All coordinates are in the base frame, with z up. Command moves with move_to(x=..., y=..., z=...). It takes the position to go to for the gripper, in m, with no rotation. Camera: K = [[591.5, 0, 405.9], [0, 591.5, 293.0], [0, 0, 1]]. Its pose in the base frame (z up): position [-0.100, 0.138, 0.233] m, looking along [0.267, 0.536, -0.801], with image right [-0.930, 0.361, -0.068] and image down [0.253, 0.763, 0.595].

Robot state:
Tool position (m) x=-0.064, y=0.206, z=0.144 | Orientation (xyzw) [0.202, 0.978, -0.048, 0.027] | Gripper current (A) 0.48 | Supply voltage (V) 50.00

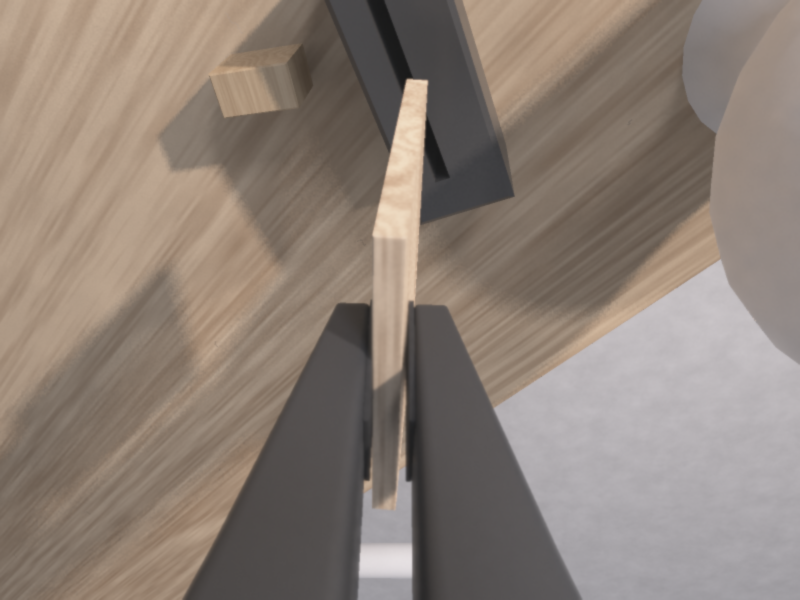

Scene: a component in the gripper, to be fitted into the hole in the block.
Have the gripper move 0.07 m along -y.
move_to(x=-0.064, y=0.136, z=0.144)
